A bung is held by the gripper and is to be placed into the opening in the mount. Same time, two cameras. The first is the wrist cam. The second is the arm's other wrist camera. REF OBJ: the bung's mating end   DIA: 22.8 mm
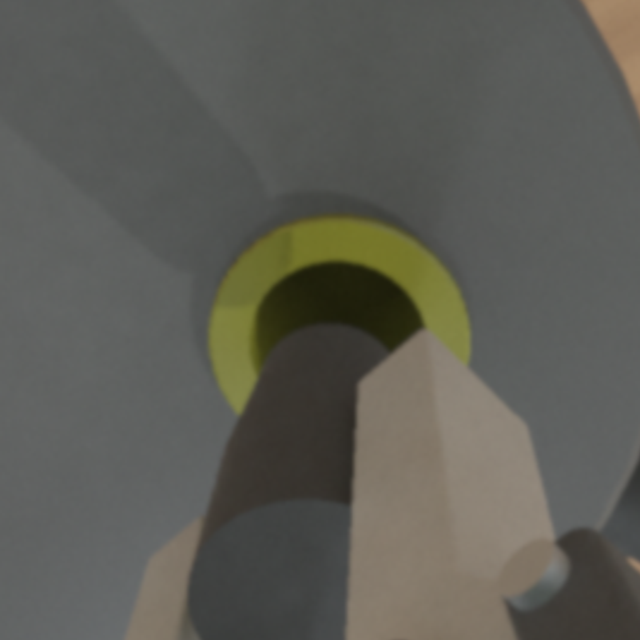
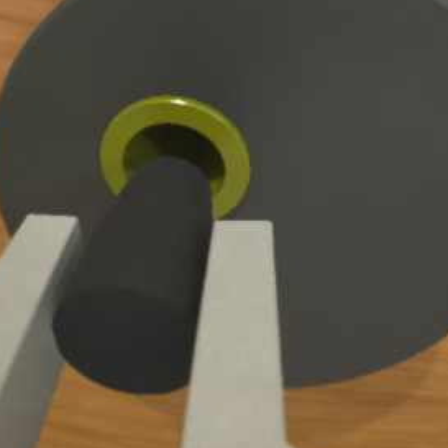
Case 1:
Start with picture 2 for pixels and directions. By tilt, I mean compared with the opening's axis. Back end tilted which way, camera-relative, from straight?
Toward the camera.
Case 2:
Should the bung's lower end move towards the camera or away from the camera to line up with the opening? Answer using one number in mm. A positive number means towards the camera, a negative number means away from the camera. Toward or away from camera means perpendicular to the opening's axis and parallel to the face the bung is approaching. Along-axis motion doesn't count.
-1.1
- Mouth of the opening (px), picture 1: (337, 346)
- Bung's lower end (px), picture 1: (330, 387)
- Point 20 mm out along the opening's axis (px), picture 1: (327, 412)
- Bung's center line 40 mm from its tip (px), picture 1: (312, 580)
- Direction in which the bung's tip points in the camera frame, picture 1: [0.06, -0.55, 0.83]
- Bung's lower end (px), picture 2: (170, 192)
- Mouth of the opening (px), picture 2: (173, 168)
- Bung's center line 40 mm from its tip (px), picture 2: (132, 328)
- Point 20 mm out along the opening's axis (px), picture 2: (155, 225)
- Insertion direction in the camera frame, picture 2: [0.03, -0.46, 0.89]
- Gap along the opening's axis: 10.1 mm
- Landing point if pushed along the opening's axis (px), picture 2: (178, 165)
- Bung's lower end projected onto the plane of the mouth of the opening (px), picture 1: (335, 355)
